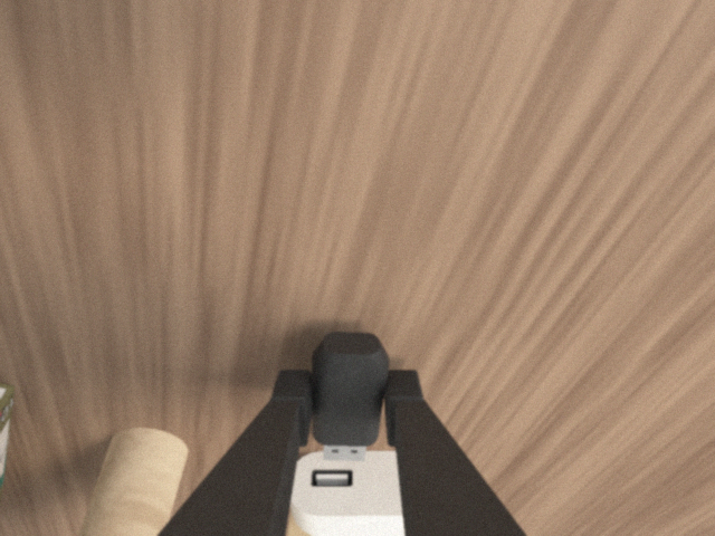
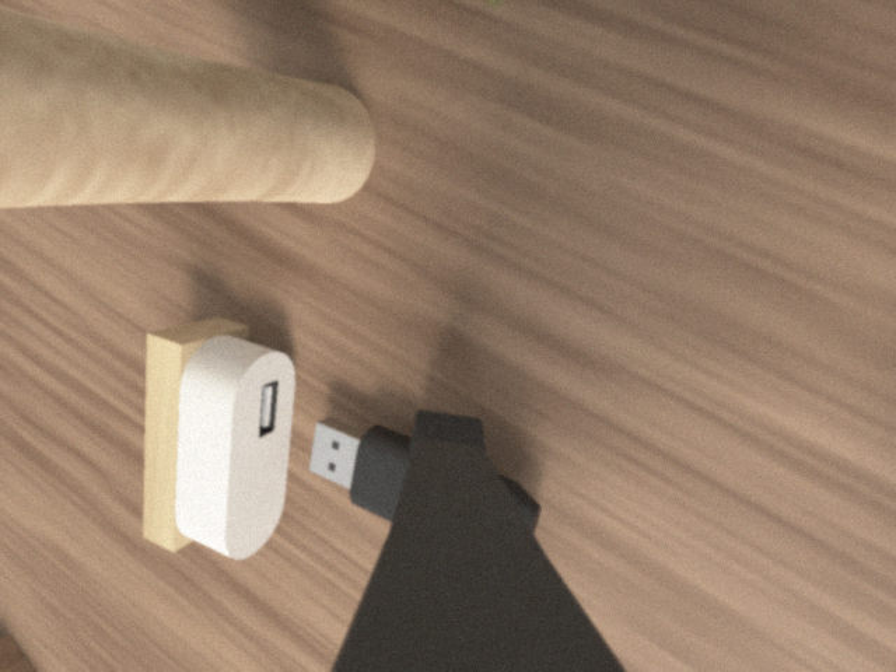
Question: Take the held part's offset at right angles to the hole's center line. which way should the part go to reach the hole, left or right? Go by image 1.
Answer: left

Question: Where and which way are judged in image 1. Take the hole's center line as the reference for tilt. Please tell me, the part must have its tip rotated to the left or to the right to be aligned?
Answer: To the right.
